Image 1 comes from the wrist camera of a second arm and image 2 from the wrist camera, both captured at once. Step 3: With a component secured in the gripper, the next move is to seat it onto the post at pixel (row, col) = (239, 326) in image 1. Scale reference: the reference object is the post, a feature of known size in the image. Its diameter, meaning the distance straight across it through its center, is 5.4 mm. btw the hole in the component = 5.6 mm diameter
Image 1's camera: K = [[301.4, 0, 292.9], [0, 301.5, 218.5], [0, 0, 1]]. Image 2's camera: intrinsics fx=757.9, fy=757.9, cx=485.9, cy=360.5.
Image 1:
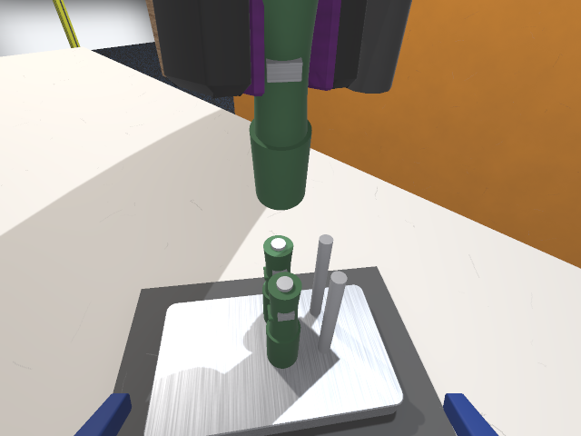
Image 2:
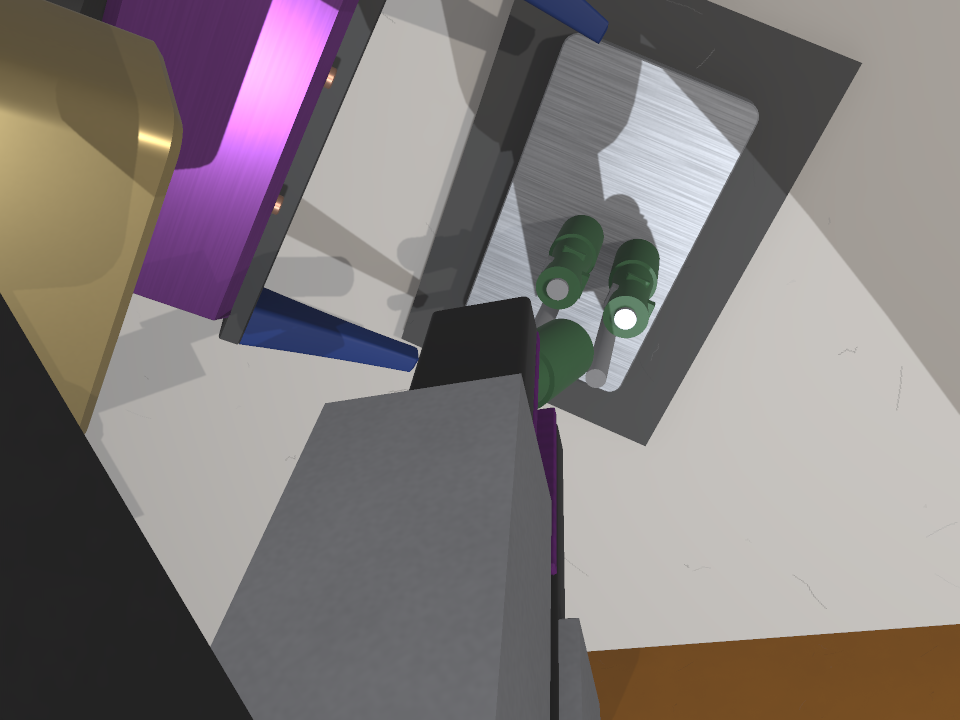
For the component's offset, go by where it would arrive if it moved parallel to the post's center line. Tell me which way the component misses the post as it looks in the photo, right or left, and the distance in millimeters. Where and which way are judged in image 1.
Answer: Left, 15.5 millimeters
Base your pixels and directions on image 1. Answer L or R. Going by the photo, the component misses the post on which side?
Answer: L
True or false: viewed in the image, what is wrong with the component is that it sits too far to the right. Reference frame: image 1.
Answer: False
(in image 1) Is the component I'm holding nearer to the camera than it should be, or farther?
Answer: It's nearer than it should be.
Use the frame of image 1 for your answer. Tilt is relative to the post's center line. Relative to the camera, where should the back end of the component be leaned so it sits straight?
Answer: Away from the camera
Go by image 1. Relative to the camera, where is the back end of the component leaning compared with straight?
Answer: Toward the camera
